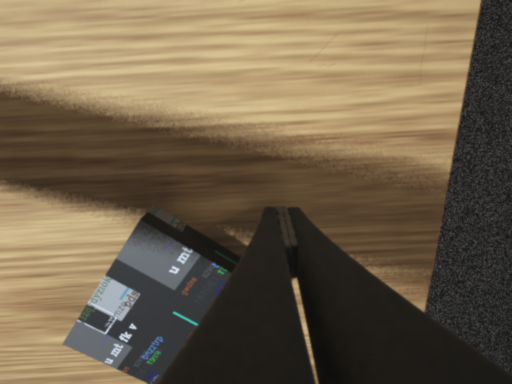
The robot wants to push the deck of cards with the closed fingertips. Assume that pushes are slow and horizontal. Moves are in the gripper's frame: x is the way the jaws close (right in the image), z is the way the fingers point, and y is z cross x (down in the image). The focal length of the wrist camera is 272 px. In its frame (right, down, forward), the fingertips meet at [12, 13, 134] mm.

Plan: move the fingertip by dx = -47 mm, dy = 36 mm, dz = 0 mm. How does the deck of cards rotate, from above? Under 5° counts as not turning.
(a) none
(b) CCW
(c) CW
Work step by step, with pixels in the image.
The push goes from [281, 219] to [192, 282].
In the image, it goes mostly left.
The center of mass is at [160, 304].
The push's line passes through the center of mass.
Pushing left, through the center of mass, slides it with almost no turn.
Answer: a
